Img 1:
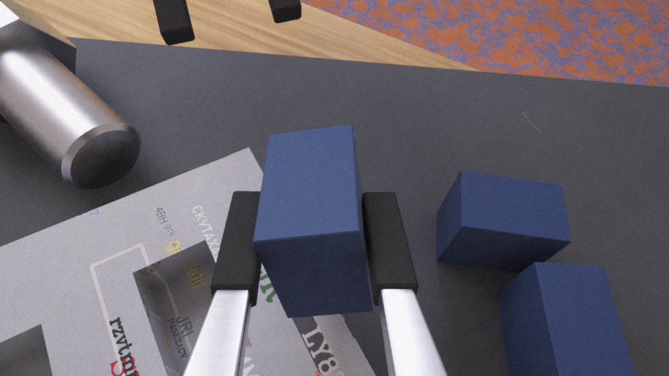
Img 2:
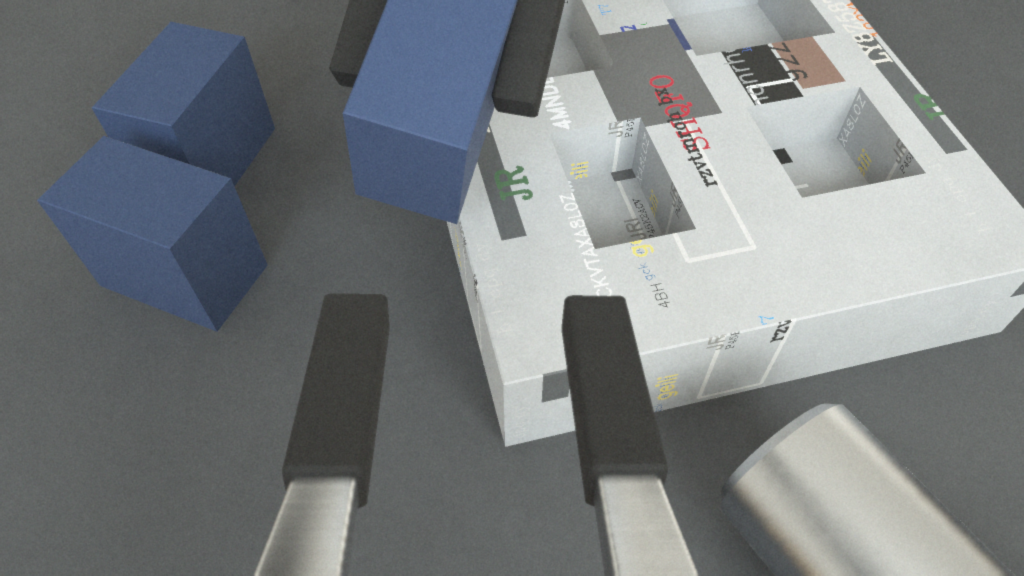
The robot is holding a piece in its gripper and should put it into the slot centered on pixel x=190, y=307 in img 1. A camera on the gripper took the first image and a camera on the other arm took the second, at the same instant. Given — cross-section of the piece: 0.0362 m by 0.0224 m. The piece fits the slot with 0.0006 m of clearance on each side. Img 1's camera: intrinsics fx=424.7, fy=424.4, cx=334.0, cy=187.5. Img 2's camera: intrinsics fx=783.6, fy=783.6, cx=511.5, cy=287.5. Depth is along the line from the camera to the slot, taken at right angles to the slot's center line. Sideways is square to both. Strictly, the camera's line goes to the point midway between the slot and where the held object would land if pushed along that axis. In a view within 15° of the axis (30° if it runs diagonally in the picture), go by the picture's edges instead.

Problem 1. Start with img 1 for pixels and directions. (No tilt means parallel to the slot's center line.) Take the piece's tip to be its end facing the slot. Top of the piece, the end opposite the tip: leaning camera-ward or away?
Away

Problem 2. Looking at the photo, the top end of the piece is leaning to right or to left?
left

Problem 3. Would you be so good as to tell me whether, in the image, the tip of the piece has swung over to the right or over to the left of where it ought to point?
It has swung 5° over to the right.

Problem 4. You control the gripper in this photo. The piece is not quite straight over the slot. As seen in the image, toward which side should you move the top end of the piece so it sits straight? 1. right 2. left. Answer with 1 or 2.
1

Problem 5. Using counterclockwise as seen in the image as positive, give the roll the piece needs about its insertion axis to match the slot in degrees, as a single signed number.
28

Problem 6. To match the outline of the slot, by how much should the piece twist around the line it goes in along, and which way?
Anticlockwise, 28°.

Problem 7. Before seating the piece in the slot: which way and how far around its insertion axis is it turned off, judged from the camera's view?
clockwise 28°

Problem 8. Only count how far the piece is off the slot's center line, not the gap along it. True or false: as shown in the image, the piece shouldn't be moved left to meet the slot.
False

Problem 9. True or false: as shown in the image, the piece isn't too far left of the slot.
True
